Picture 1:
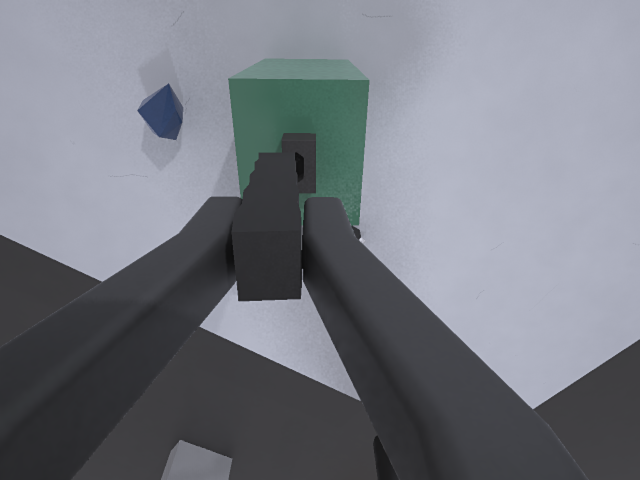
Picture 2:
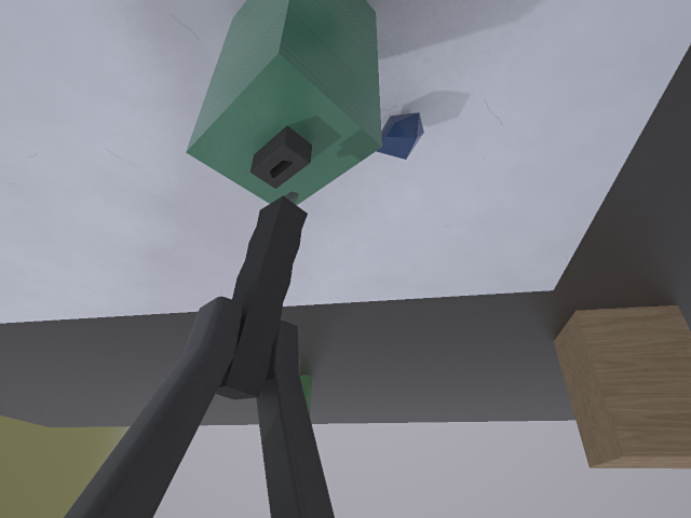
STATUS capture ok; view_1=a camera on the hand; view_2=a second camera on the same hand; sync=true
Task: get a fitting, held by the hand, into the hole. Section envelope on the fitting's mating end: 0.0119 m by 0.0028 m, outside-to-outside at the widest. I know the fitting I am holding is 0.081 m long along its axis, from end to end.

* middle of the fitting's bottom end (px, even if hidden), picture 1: (278, 169)
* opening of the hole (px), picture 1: (299, 167)
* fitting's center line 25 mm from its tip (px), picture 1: (276, 186)
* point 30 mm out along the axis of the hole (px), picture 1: (295, 196)
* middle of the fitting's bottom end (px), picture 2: (288, 196)
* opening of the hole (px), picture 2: (279, 168)
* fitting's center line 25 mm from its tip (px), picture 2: (273, 245)
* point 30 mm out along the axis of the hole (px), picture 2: (270, 225)
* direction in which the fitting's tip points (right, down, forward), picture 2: [0.15, -0.84, 0.52]
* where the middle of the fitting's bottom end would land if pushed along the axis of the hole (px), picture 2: (290, 181)
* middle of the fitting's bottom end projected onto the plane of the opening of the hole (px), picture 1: (280, 162)

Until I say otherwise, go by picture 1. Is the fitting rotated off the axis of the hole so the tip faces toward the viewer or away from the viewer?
away

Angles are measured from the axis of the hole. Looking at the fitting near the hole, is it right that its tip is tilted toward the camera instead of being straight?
No

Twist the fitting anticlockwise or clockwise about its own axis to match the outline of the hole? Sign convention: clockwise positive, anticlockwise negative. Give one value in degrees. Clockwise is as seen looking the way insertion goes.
0

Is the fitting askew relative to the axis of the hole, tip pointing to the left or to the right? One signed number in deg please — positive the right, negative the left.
-3

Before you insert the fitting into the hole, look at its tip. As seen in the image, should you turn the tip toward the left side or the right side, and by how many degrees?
The right side, 3 degrees
